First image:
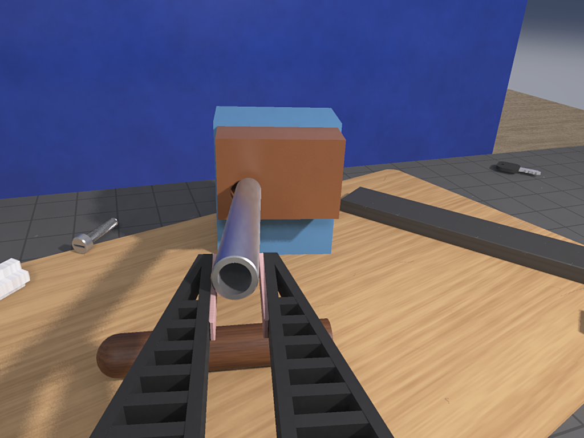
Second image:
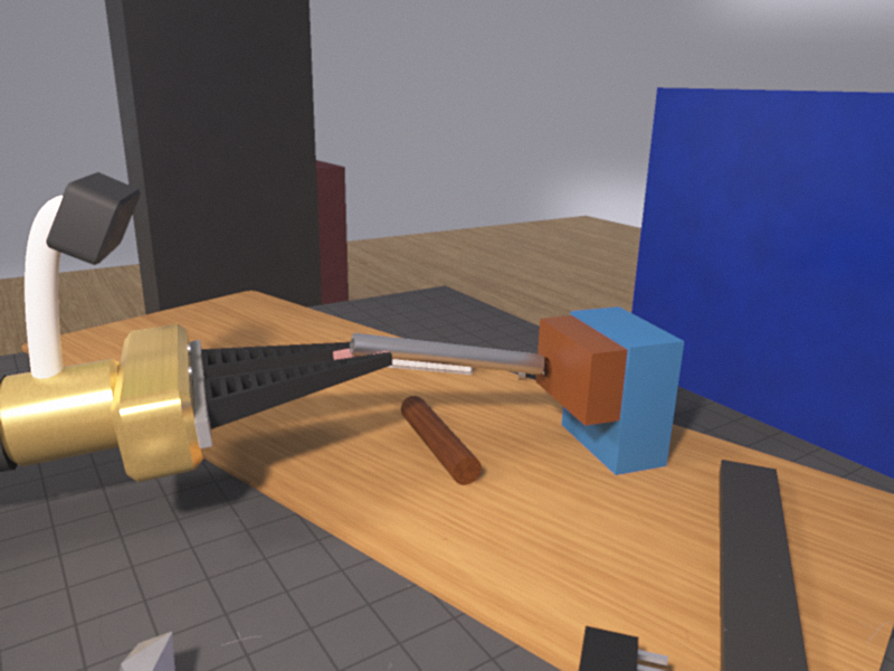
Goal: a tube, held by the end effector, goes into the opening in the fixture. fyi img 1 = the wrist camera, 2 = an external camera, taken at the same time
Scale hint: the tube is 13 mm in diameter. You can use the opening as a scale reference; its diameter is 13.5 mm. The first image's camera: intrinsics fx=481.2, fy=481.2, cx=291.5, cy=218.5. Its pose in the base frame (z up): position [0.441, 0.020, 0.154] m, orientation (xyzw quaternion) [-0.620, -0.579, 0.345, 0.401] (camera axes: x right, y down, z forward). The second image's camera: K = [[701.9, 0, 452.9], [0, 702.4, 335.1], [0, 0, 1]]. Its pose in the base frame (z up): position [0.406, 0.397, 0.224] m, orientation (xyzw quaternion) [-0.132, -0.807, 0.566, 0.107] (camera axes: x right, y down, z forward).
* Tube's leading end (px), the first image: [248, 190]
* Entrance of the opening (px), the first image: [243, 193]
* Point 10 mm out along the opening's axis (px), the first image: [243, 200]
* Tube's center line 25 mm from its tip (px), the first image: [246, 200]
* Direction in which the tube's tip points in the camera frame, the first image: [-0.06, -0.25, 0.97]
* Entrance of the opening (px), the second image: [546, 368]
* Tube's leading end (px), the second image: [539, 364]
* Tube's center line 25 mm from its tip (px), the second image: [504, 360]
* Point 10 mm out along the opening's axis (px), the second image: [532, 369]
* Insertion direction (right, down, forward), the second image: [0.94, -0.09, 0.32]
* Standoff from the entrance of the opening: 7 mm
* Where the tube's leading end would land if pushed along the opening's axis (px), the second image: [548, 363]
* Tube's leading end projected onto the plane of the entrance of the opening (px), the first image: [248, 185]
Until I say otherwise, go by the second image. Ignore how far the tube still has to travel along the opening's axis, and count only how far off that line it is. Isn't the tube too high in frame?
Yes
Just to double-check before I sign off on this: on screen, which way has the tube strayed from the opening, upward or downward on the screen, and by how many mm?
Upward, 3 mm
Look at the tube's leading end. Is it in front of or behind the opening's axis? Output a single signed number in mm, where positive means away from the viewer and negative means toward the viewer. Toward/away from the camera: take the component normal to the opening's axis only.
-4
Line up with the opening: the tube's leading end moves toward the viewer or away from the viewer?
Away
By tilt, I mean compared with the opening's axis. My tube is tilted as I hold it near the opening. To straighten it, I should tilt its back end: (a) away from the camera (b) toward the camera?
a
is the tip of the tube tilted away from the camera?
yes
